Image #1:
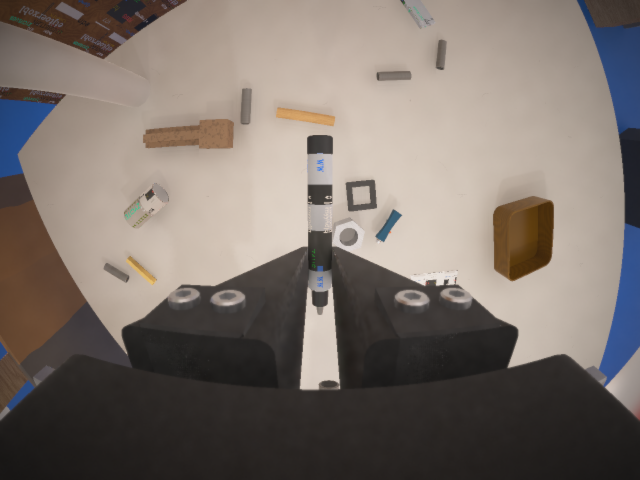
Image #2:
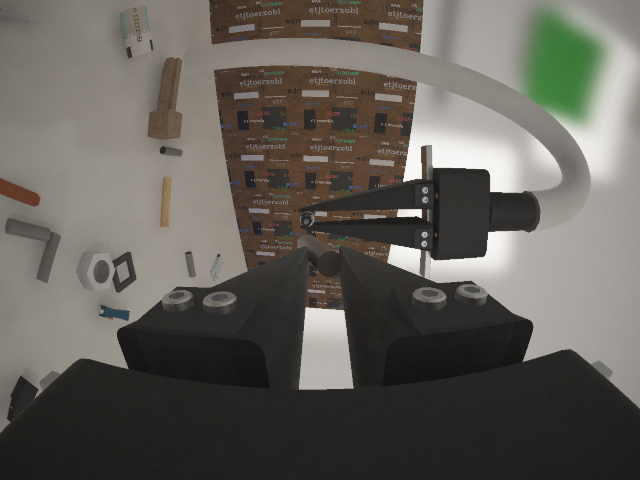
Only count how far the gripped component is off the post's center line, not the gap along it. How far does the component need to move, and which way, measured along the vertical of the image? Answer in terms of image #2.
5.4 mm toward the top

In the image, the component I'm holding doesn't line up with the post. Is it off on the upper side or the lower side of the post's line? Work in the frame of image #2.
lower

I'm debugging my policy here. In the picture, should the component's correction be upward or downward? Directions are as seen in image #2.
Upward

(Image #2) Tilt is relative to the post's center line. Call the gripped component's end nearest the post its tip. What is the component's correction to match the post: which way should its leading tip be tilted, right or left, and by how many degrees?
Right, 17 degrees

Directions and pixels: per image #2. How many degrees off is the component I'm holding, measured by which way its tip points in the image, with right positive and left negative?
-17°

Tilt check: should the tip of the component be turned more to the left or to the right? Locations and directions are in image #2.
right

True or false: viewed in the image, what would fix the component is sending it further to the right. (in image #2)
False

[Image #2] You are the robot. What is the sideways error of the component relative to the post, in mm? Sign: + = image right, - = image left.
+3.5 mm
